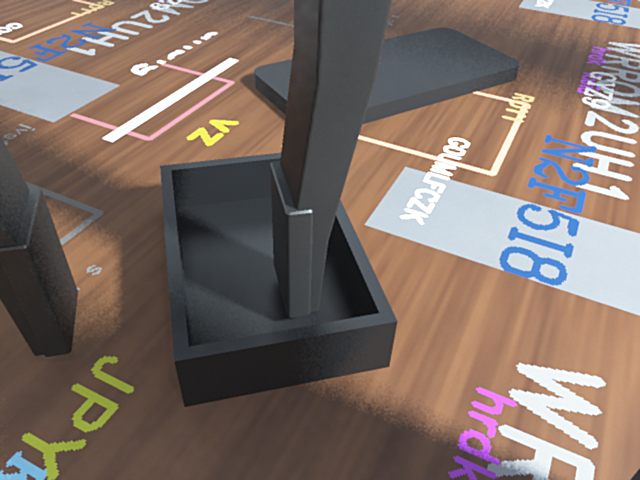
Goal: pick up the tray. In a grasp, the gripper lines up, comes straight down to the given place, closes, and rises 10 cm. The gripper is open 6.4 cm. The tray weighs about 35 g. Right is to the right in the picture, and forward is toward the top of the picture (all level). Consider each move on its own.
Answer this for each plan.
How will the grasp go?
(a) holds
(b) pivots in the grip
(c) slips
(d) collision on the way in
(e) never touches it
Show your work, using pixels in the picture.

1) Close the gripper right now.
Open fingertips: (75, 320) and (280, 289)
Their height above the table: 0.8 cm
Way in: clear.
The fingers overlap it by 1.4 cm from their tips.
Width at the pads: 0.3 cm
Once gripped, the pads press on it head-on.
Weight: about 35 g
Center of mass: (262, 262), 3.2 cm horizontally from the middle of where it's gripped
The pads can hold that.
Answer: a

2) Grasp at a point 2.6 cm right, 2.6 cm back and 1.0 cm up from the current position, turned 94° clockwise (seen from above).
Open fingertips: (246, 272) and (267, 463)
Their height above the table: 1.7 cm
Way in: clear.
The fingers overlap it by 0.4 cm from their tips.
Width at the pads: 0.5 cm
Once gripped, the pads press on it head-on.
Weight: about 35 g
Center of mass: (262, 262), 4.6 cm horizontally from the middle of where it's gripped
The pads can hold that.
Answer: a

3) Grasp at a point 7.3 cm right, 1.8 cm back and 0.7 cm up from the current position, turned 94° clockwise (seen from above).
Open fingertips: (390, 263) and (456, 438)
Their height above the table: 1.4 cm
Way in: a finger hits the tray at (358, 238).
Answer: d

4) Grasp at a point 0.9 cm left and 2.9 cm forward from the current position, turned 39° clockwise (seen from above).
Open fingertips: (101, 218) and (248, 272)
Their height above the table: 0.7 cm
Way in: clear.
The fingers overlap it by 1.4 cm from their tips.
Width at the pads: 2.4 cm
Once gripped, the pads press on it head-on.
Weight: about 35 g
Center of mass: (262, 262), 3.2 cm horizontally from the middle of where it's gripped
The pads can hold that.
Answer: a

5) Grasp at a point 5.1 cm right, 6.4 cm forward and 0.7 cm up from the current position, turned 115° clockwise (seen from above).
Open fingertips: (322, 227) and (349, 138)
Their height above the table: 1.4 cm
Way in: a finger hits the tray at (354, 230).
Answer: d
